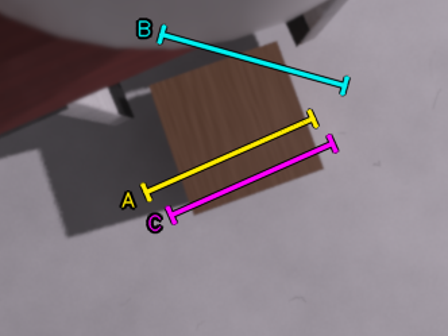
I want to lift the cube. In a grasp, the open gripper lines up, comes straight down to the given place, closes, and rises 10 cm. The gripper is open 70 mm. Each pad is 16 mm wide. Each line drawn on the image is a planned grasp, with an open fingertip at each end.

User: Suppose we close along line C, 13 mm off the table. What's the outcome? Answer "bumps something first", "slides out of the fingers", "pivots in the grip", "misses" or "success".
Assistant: success
